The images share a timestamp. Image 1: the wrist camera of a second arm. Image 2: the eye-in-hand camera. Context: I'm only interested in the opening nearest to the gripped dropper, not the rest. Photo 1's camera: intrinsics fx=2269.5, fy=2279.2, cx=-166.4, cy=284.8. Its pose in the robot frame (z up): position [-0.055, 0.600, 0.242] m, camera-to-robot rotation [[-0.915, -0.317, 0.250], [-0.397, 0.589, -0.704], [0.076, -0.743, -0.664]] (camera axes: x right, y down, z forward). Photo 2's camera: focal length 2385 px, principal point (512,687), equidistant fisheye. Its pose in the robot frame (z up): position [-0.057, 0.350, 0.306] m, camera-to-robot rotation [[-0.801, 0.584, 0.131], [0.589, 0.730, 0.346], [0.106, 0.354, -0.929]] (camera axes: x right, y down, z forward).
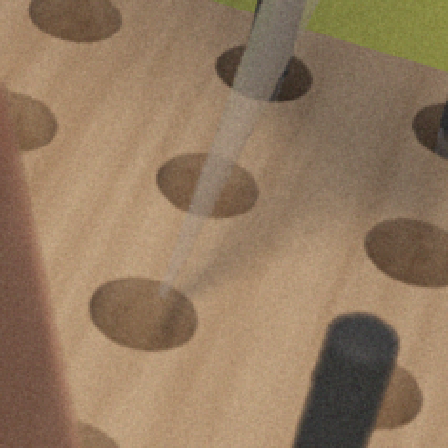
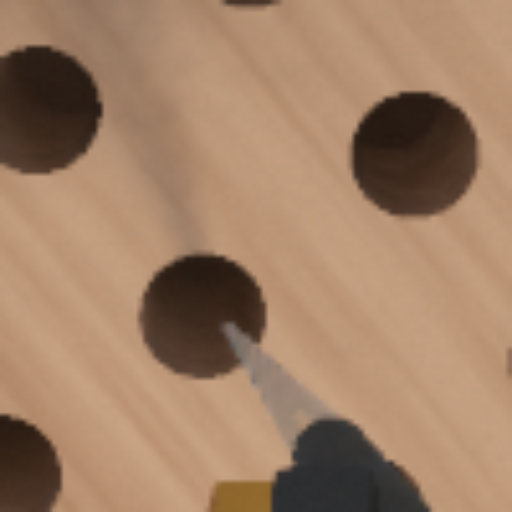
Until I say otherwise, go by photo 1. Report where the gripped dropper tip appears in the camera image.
(163,294)
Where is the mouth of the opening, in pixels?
(143,313)
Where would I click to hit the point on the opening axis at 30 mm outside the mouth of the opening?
(186,121)
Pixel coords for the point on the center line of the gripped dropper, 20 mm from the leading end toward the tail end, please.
(211,183)
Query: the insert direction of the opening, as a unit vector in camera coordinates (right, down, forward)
[-0.08, 0.74, 0.66]
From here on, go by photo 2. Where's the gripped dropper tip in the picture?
(228,327)
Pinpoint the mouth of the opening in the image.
(202,316)
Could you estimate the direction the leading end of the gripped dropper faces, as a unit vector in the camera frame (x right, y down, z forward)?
[-0.27, -0.33, 0.90]
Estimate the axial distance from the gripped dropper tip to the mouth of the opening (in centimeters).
0.56
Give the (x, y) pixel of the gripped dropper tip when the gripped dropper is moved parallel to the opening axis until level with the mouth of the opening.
(228,316)
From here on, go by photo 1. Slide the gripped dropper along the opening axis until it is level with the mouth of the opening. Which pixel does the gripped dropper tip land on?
(155,327)
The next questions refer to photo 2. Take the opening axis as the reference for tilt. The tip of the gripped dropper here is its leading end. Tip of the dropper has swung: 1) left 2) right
1
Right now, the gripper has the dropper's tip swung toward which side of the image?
Left
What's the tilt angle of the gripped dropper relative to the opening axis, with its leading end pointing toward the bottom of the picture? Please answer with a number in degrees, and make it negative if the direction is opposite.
1
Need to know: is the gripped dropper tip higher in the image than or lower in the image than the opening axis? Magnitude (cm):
0.01 cm lower
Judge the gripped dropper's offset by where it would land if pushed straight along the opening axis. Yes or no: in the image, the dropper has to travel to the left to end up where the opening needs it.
Yes
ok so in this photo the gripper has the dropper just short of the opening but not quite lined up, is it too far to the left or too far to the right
too far to the right
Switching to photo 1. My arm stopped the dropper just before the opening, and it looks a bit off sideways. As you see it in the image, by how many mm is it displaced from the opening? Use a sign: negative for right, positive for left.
-1.9 mm
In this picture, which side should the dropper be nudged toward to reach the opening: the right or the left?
It should be nudged toward the left.
